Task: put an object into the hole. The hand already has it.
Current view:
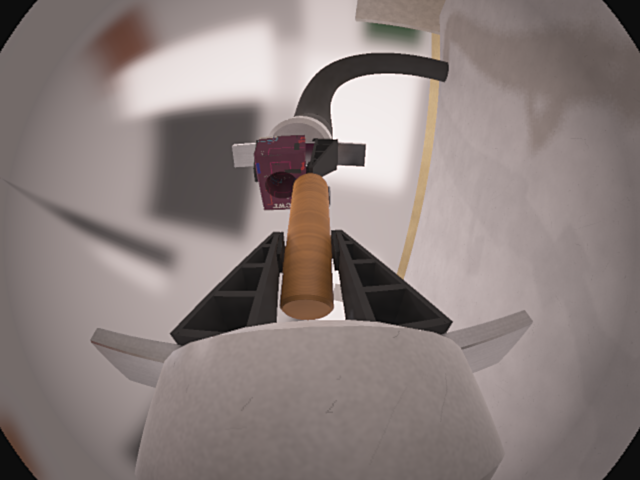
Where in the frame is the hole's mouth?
(281, 185)
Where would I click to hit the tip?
(310, 187)
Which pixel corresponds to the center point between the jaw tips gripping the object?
(307, 240)
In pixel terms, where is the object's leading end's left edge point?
(295, 186)
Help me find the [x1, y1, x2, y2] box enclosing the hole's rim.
[265, 171, 298, 198]
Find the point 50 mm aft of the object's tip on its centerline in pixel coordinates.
(308, 249)
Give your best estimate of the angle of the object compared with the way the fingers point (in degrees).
16°
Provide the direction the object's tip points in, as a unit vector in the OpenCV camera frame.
[-0.01, -0.73, 0.68]
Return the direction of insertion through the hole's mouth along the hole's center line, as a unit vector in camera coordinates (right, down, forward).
[-0.06, -0.76, 0.65]
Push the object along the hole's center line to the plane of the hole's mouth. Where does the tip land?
(310, 179)
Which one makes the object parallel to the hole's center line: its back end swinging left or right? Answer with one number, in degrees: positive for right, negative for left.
+3
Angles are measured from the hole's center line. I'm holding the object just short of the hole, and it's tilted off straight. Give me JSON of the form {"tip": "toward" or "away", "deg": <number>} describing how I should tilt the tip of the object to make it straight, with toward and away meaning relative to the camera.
{"tip": "toward", "deg": 2}
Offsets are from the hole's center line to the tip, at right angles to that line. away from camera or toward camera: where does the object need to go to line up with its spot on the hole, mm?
away from camera, 5.8 mm
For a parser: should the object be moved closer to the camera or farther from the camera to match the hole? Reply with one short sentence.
It should be moved farther from the camera.
